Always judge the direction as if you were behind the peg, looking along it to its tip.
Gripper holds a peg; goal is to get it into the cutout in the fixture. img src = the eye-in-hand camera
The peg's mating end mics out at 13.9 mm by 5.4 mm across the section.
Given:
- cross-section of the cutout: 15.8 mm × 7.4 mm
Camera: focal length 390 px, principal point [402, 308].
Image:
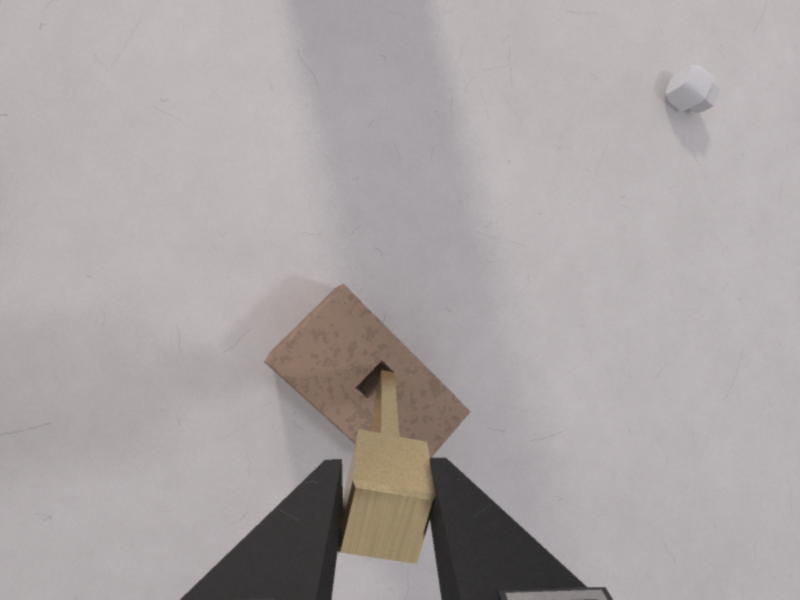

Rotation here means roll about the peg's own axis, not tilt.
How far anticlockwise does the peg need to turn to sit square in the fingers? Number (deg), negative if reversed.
12.3
